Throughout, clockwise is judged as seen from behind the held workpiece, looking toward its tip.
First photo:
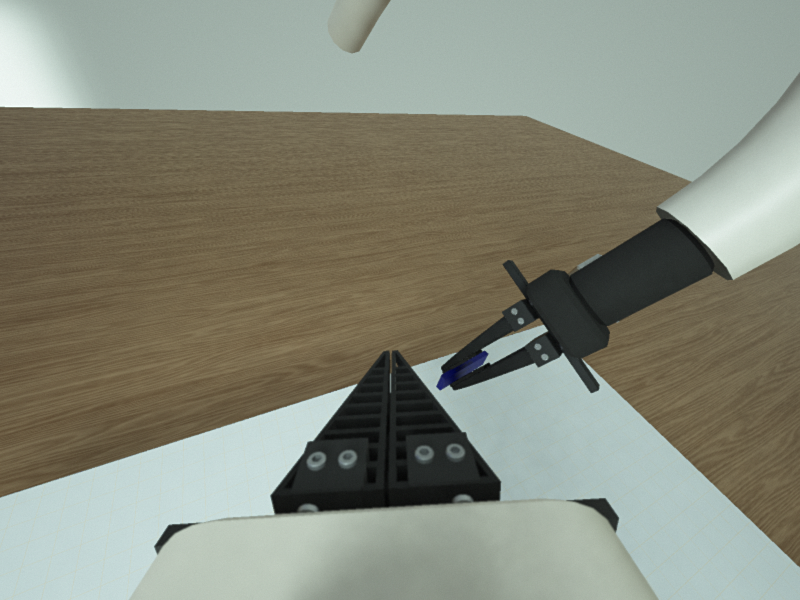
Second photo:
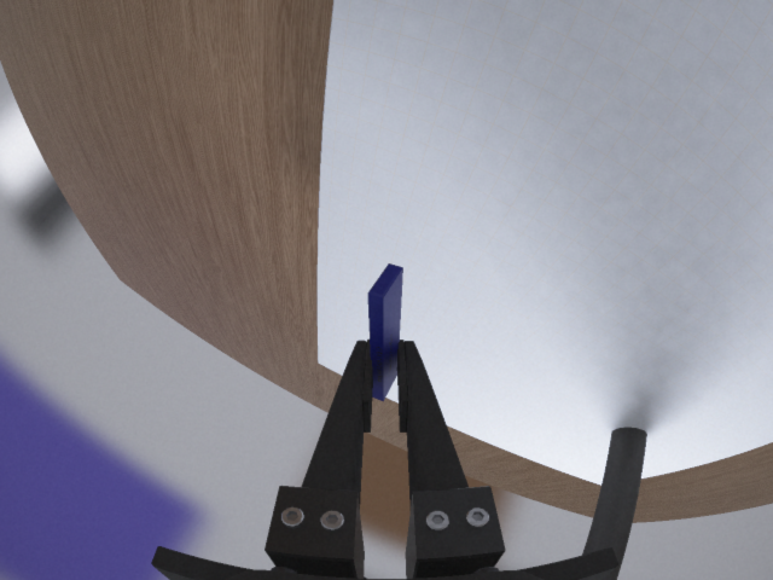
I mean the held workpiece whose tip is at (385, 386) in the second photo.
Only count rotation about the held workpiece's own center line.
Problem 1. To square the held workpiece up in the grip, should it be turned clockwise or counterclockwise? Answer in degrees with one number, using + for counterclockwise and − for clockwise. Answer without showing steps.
24
